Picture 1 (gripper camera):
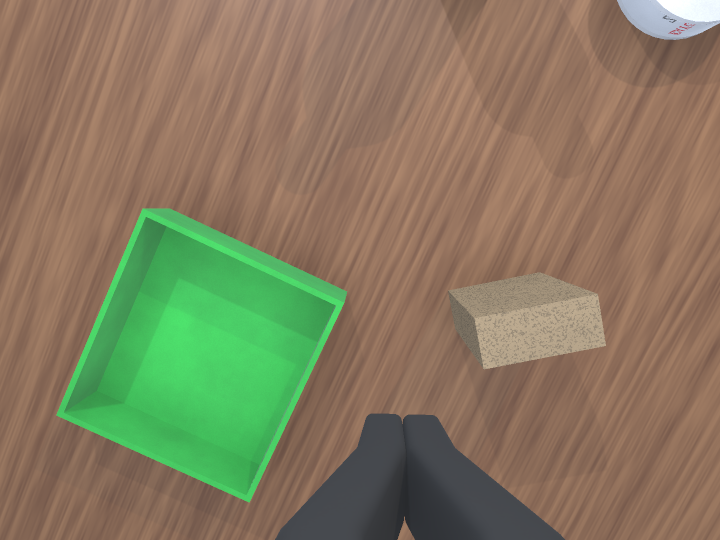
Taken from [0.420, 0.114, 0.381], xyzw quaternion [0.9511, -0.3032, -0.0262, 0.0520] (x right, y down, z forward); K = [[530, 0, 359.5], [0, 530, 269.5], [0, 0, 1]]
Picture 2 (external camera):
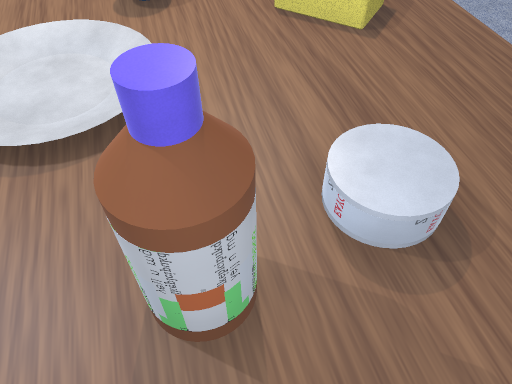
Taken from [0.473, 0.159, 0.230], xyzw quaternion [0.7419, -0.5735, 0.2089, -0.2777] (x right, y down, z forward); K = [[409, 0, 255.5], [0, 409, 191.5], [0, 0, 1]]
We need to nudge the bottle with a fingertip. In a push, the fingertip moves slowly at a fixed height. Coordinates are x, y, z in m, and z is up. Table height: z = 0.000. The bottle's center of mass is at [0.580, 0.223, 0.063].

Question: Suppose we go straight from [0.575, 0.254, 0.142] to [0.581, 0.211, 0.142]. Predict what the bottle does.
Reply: It starts to tip over.
